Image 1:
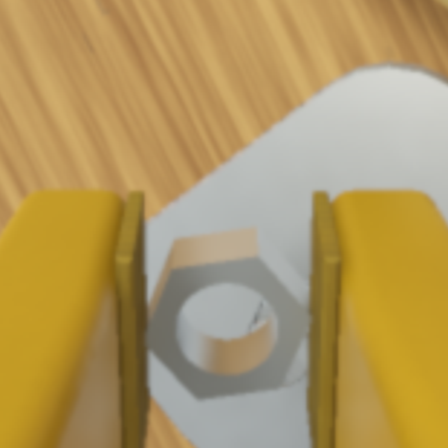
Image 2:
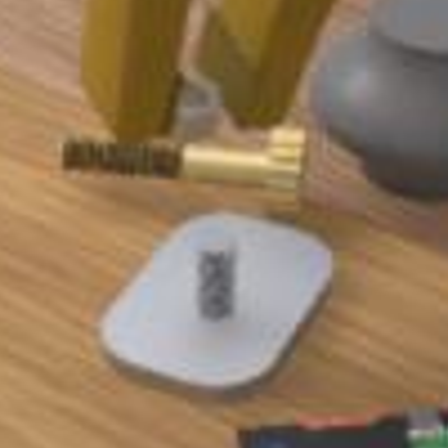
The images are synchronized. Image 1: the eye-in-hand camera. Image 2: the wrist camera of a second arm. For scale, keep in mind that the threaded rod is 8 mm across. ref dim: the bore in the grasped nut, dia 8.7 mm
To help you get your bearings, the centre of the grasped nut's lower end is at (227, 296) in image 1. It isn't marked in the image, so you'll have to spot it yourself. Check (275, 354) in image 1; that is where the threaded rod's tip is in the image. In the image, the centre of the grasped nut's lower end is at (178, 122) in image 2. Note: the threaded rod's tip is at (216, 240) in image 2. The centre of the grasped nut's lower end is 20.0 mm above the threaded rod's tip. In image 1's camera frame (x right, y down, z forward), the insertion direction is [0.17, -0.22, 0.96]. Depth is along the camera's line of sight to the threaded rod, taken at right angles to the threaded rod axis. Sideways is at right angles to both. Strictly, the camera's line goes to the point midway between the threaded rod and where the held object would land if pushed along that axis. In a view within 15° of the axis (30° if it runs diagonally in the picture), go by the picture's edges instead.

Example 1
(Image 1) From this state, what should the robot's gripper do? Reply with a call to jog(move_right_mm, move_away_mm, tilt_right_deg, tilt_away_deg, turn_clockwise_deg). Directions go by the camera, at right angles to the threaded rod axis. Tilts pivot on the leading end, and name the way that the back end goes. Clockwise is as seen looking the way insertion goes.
jog(6.8, 10.4, -12, -4, 0)
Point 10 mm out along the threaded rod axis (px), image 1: (262, 387)
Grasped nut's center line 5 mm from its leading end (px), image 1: (227, 320)
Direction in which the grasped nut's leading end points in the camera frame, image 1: [0.00, -0.37, 0.93]
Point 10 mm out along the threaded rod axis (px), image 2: (216, 198)
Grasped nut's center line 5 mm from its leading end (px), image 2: (184, 101)
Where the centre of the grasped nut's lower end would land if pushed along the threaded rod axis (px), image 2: (179, 209)
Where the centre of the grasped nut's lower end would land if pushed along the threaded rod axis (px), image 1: (259, 242)

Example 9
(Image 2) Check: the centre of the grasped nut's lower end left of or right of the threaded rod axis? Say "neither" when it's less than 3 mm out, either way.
Left

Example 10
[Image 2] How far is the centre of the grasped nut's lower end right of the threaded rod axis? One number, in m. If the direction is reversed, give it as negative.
-0.007
